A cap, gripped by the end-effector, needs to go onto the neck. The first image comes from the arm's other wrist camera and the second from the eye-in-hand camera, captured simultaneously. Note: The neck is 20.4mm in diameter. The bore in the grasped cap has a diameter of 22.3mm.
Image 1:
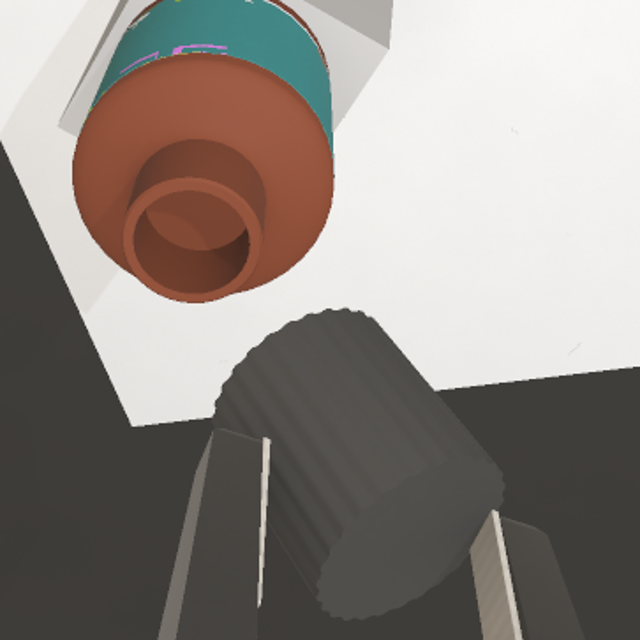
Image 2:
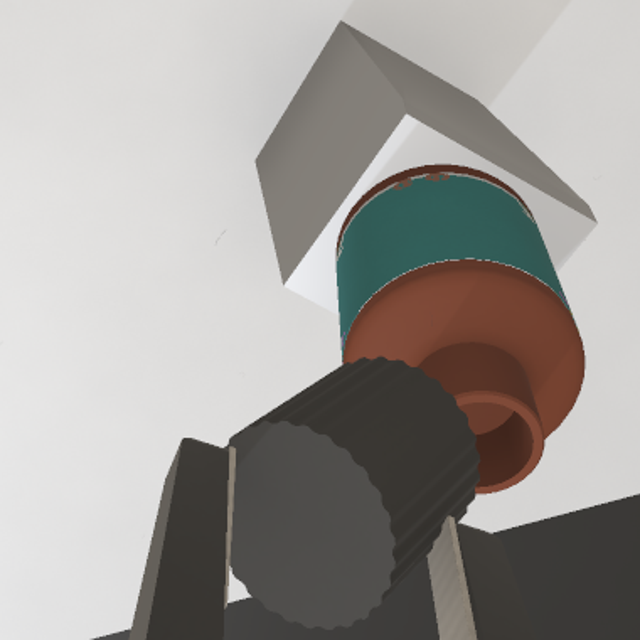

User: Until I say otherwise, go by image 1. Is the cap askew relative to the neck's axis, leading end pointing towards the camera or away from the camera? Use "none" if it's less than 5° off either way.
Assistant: towards

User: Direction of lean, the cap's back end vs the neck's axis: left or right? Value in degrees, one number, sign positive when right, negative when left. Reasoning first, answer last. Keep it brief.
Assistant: Leading end at (300, 386)
20 mm back along its center line: (382, 497)
If it were straight, that would be at (299, 485)
The difference has a component of 86.6 px right
At about 8.33 px/mm, that's 86.6 / 8.33 = 10.4 mm
Its back end leans asin(10.4 / 20) = 31° that way, so its leading end points left
Final answer: 31

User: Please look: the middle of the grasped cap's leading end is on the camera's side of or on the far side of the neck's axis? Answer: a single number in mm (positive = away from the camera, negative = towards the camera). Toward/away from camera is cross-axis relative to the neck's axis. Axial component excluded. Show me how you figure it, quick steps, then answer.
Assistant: Image 1: leading end at (300, 386), neck at (191, 243)
Image 2: leading end at (390, 447), neck at (479, 445)
Let g be the gap along the axis, d the offset away from image 1's camera, and s the offset to the right in image 1
s ≈ 16.8 mm
In image 1 it looks 16.1 mm out along the axis: 0.49 g + 0.87 d - 0.08 s = 16.1
In image 2 it looks -1.8 mm out along the axis: 0.64 g - 0.73 d - 0.26 s = -1.8
Solving: g = 16.4 mm, d = 10.8 mm
Final answer: 10.8

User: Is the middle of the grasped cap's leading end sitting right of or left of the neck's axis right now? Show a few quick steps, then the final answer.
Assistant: Leading end at (300, 386), neck at (191, 243)
Gap along the axis ≈ 16.5 mm
Pushed straight on, it lands at (301, 319)
Its miss has a component of 116.8 px right
Scale that way ≈ 6.94 px/mm
Offset = 116.8 / 6.94 = 16.8 mm
Final answer: right
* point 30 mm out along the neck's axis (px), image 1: (169, 363)
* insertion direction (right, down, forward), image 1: [0.04, -0.39, 0.92]
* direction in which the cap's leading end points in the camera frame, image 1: [-0.47, -0.53, 0.71]
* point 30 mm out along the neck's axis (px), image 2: (511, 589)
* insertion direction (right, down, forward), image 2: [0.06, -0.41, 0.91]
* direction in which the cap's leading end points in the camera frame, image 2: [0.55, -0.14, 0.82]
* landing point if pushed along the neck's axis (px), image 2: (382, 378)

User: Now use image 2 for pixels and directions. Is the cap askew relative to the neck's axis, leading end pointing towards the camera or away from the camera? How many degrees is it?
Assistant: away, 20°

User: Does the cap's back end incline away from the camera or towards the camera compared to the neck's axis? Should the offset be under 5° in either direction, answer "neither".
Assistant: towards
